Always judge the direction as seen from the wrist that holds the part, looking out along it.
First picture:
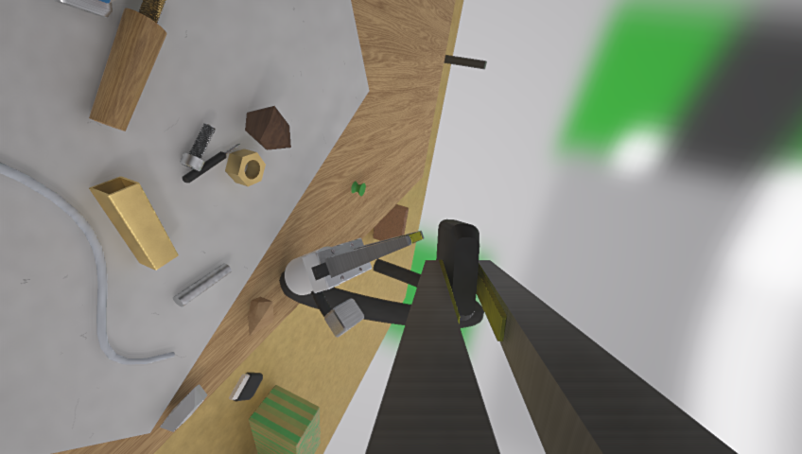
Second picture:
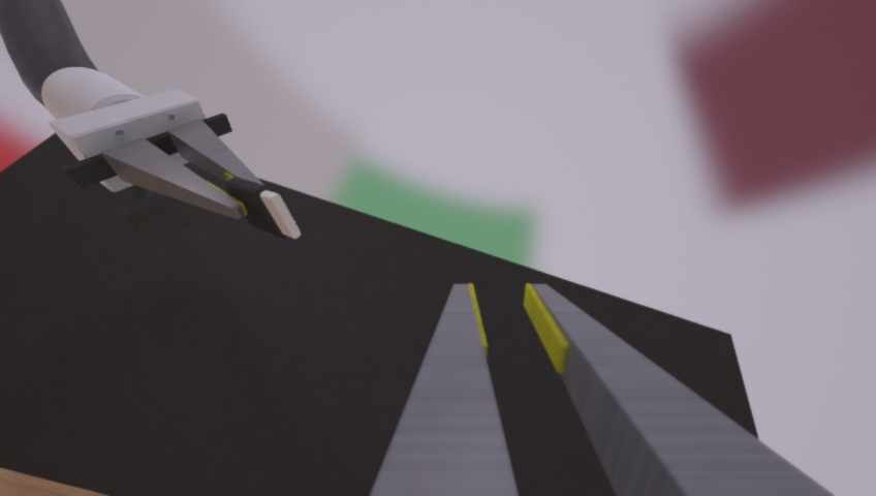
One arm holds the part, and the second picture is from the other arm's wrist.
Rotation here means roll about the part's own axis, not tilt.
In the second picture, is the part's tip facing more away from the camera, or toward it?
Toward
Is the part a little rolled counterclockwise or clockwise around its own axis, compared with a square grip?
Clockwise
